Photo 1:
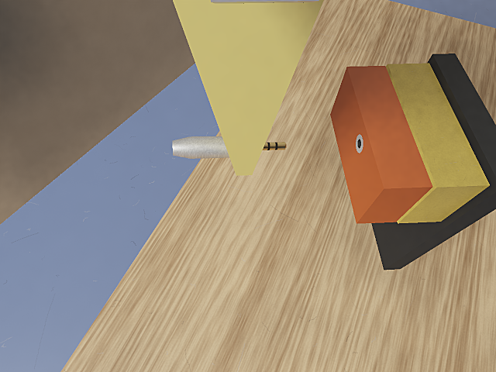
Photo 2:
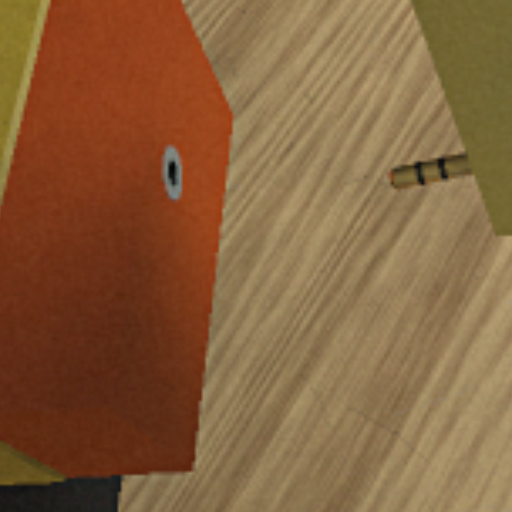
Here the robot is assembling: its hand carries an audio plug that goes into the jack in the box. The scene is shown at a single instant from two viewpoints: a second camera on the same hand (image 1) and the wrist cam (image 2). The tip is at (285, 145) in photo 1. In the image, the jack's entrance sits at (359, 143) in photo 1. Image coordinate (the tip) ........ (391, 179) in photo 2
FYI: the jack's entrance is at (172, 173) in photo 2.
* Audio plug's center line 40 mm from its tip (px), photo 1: (194, 147)
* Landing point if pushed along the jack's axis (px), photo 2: (175, 186)
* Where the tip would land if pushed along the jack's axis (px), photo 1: (357, 143)
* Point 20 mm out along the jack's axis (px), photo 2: (306, 168)

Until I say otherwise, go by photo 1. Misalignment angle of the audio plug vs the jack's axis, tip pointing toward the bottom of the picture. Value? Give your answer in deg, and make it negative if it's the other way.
+1

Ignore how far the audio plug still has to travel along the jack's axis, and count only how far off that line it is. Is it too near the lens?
No
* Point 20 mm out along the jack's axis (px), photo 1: (314, 145)

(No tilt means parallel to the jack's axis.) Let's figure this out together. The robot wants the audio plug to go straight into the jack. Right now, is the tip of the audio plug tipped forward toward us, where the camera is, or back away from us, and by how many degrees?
Back away from us, 11 degrees.

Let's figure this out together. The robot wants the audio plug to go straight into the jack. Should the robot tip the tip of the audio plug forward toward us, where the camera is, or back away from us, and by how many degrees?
Forward toward us, 11 degrees.
